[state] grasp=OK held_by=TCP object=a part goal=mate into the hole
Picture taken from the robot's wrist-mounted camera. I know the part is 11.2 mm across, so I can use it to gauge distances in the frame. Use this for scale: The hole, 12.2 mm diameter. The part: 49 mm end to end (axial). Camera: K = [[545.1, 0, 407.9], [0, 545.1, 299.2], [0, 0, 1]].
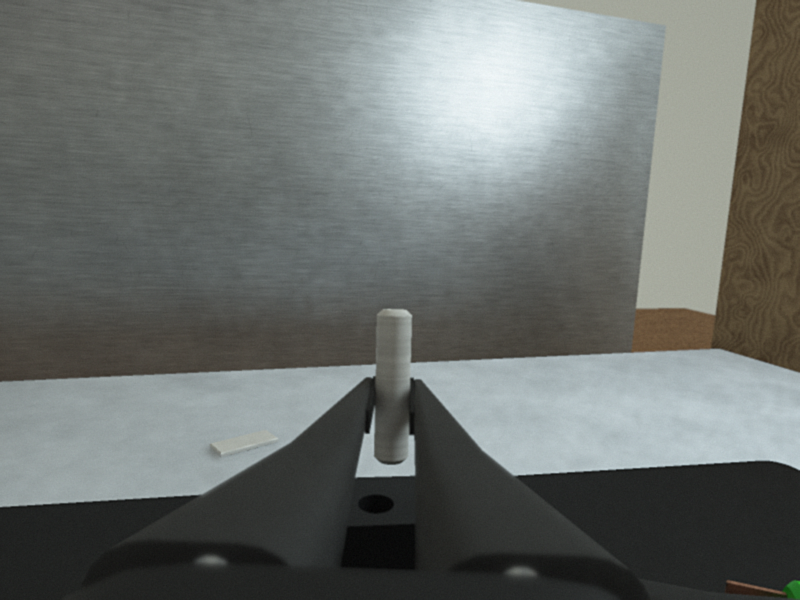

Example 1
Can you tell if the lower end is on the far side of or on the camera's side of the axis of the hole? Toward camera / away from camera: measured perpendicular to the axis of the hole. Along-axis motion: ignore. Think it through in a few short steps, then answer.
Lower end at [390, 461], hole at [376, 503]
Gap along the axis ≈ 17.1 mm
Pushed straight in, it lands at [389, 510]
Its miss has a component of 6.0 px towards the camera
Scale that way ≈ 1.61 px/mm
Offset = 6.0 / 1.61 = 3.7 mm
Final answer: Camera's side
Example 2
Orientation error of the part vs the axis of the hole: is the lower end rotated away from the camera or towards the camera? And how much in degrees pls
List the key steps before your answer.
Lower end at [390, 461]
30 mm back along its center line: [393, 368]
If it were straight, that would be at [394, 371]
The difference has a component of 3.6 px away from the camera
At about 0.9 px/mm, that's 3.6 / 0.9 = 4.0 mm
Its tail end leans asin(4.0 / 30) = 8° that way, so its lower end points towards the camera
Final answer: 8° towards
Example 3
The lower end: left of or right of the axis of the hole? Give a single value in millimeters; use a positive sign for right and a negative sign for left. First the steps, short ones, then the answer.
Lower end at [390, 461], hole at [376, 503]
Gap along the axis ≈ 17.1 mm
Pushed straight in, it lands at [389, 510]
Its miss has a component of 13.4 px right
Scale that way ≈ 3.02 px/mm
Offset = 13.4 / 3.02 = 4.4 mm
Final answer: 4.4
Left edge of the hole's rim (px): [357, 503]
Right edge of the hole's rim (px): [394, 504]
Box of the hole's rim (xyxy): [357, 494, 394, 513]
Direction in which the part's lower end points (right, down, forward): [-0.02, 1.00, 0.03]
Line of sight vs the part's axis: 72°
